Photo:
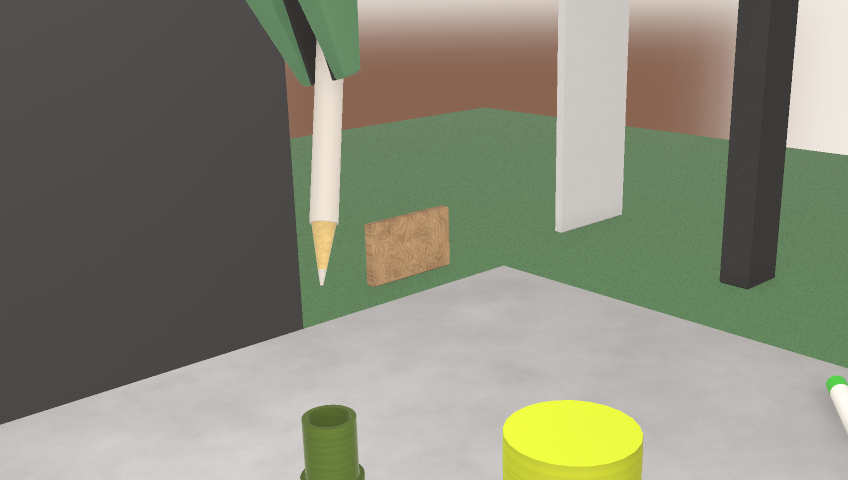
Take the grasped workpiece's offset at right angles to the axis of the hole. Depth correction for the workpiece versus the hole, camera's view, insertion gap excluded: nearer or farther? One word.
farther

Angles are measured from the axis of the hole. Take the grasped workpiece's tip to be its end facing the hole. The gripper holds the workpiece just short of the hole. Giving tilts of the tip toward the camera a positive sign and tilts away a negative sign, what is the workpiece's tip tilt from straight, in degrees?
+27°

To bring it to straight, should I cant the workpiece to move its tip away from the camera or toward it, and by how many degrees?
Tip away from the camera, 27°

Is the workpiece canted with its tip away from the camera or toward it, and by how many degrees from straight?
Tip toward the camera, 27°

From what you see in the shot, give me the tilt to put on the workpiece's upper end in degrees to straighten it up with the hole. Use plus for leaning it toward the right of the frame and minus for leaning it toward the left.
-6°
